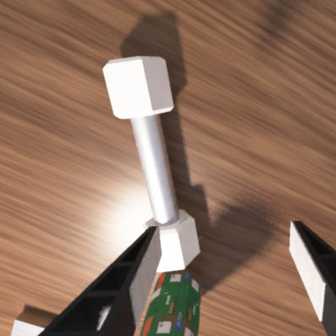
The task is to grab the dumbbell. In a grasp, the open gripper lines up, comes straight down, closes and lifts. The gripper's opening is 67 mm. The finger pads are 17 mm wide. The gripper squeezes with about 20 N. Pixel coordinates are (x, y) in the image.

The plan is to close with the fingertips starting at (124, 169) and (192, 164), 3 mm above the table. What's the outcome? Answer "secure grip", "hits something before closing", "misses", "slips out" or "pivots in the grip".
secure grip
